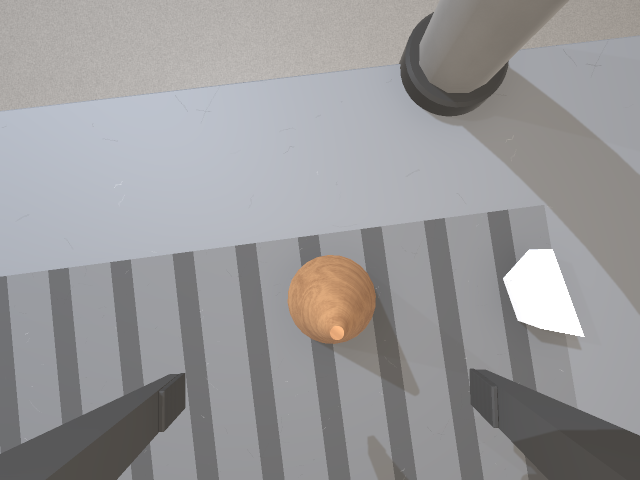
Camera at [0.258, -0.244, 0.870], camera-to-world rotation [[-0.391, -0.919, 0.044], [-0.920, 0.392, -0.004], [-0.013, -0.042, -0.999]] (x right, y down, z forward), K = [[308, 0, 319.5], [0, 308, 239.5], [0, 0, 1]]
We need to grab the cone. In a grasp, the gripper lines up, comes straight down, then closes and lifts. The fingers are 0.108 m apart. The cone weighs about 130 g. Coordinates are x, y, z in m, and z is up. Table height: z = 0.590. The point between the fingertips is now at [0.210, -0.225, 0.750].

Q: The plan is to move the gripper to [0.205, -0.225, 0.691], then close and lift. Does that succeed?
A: No

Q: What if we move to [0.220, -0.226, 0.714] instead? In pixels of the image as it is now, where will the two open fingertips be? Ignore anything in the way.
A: [213, 337] and [429, 334]

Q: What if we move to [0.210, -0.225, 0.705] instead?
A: [223, 352] and [429, 349]

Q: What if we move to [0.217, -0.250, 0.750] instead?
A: [240, 347] and [523, 342]

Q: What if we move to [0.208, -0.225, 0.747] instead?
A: [191, 390] and [466, 386]

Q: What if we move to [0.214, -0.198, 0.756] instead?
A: [105, 414] and [403, 410]

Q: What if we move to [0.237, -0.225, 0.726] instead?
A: [187, 311] and [419, 307]

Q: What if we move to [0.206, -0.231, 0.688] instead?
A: [246, 344] and [431, 341]

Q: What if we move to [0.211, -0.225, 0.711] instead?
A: [219, 353] and [431, 349]
